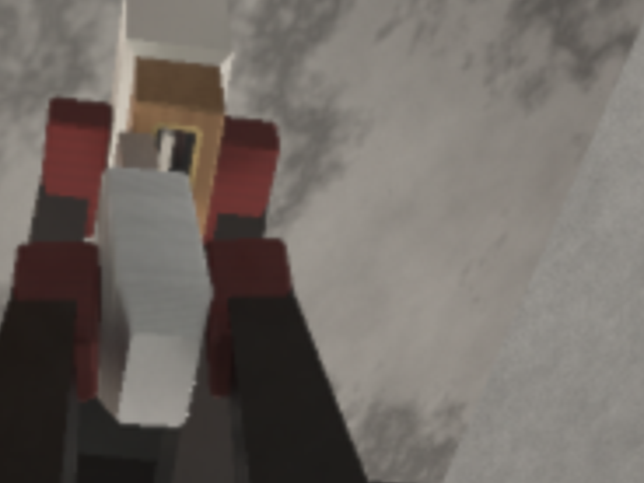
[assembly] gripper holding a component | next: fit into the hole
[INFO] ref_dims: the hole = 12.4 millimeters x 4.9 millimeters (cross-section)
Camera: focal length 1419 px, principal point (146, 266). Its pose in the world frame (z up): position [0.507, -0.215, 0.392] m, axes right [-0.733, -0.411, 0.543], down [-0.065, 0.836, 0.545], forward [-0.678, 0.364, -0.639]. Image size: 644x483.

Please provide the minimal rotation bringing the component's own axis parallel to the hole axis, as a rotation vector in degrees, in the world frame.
[-1, 4, 0]
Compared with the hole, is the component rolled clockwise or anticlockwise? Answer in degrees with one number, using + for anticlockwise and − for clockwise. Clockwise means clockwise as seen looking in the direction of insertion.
-1
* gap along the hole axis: 2.0 mm
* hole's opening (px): (170, 173)
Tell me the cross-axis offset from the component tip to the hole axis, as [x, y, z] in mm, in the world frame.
[-4.1, -1.2, 2.8]
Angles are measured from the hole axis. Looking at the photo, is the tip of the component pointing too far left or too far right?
It's pointing too far left.
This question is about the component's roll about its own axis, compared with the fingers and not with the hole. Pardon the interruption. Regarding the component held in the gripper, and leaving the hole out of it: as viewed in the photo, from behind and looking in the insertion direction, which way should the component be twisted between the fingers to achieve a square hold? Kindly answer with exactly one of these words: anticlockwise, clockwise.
anticlockwise
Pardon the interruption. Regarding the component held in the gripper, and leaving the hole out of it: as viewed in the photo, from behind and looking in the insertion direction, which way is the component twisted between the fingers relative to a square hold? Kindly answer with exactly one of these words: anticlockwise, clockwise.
clockwise
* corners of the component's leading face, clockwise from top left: (118, 129), (155, 133), (140, 217), (105, 214)
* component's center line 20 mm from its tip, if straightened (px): (128, 263)
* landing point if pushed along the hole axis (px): (129, 167)
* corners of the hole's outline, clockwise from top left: (157, 127), (197, 131), (182, 218), (144, 214)
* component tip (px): (129, 174)
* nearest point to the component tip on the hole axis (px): (170, 181)
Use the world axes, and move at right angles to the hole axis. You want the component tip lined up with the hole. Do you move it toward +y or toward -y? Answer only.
-y
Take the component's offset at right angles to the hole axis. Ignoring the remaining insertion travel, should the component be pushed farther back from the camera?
Yes.
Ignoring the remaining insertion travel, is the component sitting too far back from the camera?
No.
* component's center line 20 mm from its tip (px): (142, 265)
